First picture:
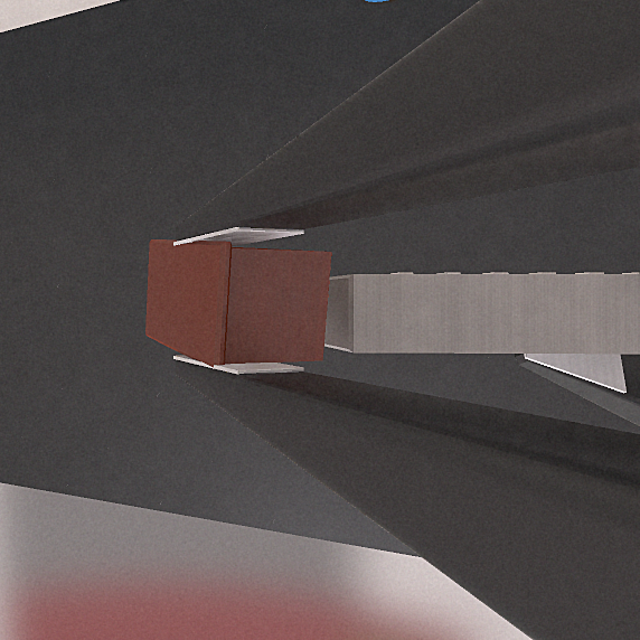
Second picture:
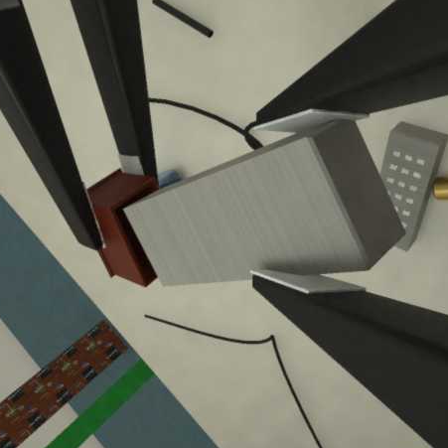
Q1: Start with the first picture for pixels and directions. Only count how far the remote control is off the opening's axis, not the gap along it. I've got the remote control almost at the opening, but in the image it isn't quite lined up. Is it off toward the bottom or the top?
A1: bottom
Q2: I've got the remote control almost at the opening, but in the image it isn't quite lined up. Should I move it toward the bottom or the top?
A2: top
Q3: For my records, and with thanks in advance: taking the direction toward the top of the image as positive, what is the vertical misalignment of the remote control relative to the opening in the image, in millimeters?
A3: -4.2 mm
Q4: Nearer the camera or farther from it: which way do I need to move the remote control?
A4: Farther from it.
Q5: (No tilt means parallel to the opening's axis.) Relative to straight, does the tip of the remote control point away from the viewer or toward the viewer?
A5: away
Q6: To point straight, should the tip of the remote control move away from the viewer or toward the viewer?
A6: toward
